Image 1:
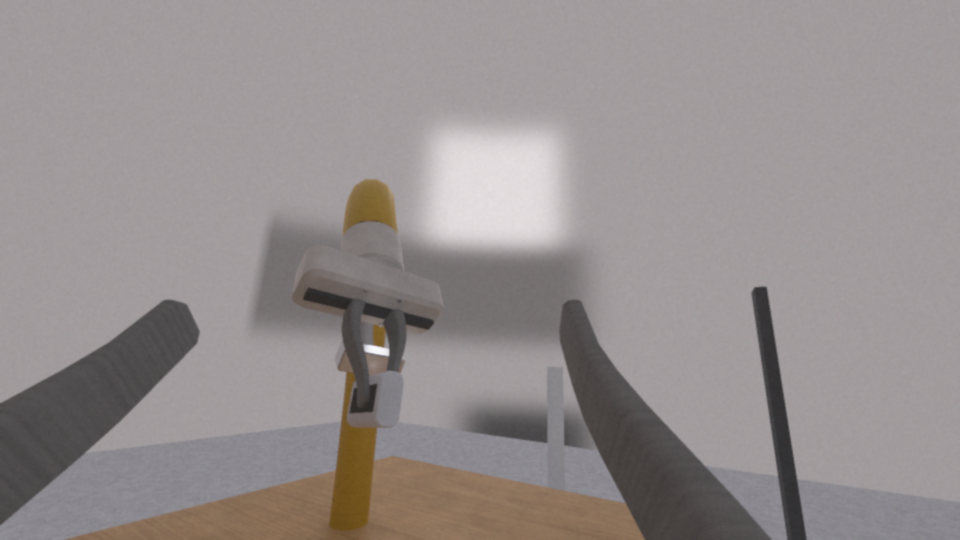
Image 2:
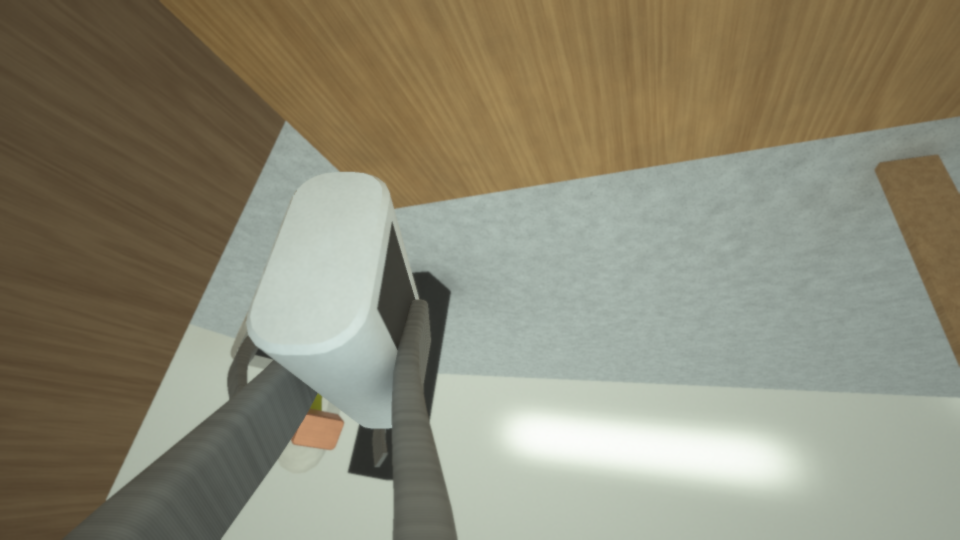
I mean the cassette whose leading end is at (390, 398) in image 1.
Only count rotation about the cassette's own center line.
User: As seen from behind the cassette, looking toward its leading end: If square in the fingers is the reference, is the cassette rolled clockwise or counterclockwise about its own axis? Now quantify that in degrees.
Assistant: 0°

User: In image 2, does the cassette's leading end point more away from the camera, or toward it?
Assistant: Away
